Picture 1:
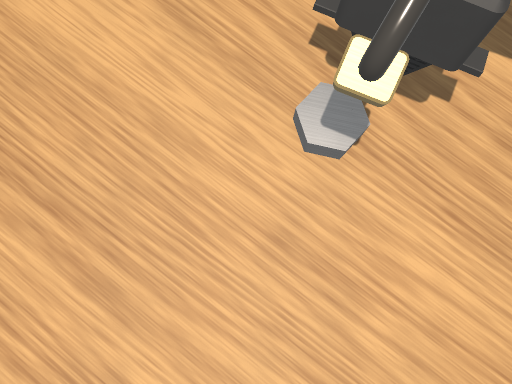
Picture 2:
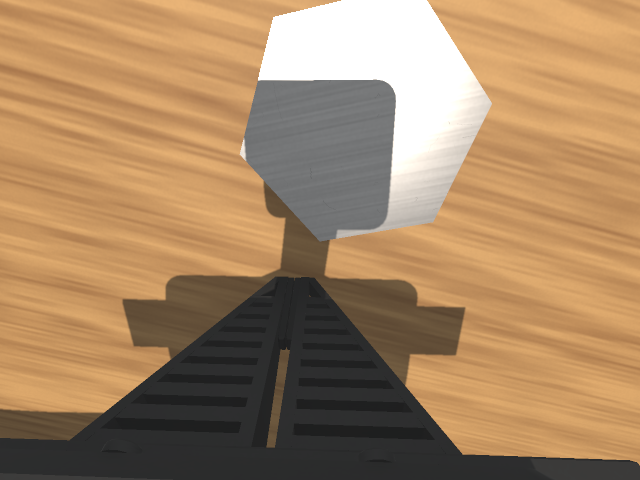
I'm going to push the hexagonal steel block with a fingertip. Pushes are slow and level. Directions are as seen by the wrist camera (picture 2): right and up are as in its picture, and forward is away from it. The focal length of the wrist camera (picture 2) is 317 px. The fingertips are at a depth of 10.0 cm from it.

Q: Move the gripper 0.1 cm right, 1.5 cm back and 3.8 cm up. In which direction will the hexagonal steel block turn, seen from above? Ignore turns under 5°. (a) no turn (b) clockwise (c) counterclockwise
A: b

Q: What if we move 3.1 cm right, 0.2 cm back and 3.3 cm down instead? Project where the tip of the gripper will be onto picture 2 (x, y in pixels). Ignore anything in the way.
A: [395, 389]

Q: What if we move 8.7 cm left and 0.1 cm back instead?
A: [16, 283]
